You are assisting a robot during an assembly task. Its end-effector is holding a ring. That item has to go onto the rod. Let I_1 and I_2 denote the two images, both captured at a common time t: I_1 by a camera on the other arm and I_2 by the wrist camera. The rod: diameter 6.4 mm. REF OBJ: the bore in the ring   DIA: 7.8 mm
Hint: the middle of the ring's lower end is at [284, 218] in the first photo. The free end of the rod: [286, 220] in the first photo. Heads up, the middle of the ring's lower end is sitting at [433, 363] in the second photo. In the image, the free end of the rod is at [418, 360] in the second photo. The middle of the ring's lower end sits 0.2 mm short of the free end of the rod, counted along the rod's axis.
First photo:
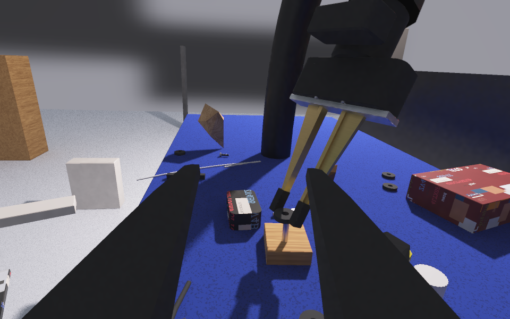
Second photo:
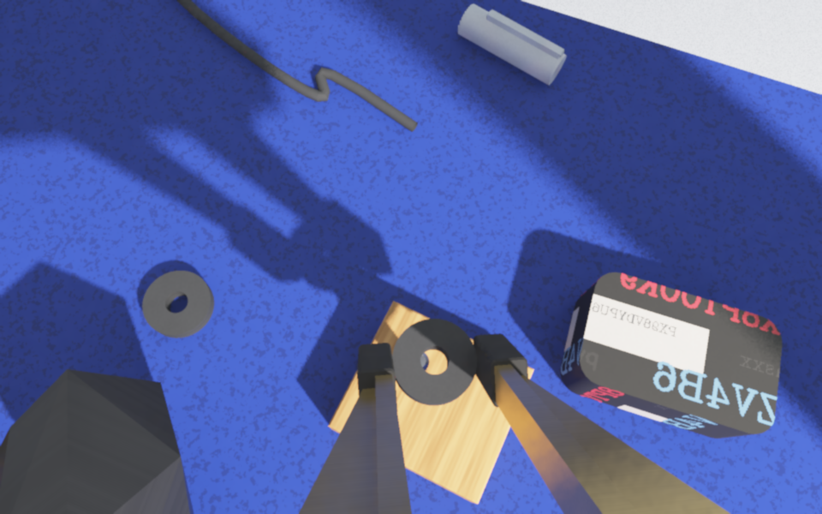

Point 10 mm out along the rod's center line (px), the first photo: [287, 211]
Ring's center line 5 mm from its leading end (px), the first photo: [285, 213]
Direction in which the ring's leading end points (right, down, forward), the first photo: [-0.05, 0.94, 0.33]
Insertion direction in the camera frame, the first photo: [-0.05, 0.94, 0.33]
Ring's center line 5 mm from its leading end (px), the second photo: [434, 360]
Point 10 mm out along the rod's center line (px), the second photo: [420, 354]
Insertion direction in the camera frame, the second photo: [-0.04, 0.34, 0.94]
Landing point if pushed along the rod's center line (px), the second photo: [433, 363]
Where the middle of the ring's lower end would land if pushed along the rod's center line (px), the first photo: [284, 218]

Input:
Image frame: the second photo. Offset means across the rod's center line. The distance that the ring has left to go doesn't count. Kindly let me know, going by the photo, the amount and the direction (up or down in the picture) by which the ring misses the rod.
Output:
Down, 0.7 mm

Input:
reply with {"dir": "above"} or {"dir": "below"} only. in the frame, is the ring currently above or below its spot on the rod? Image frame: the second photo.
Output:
{"dir": "below"}

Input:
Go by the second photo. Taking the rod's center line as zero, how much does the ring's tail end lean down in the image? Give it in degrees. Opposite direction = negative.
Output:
0
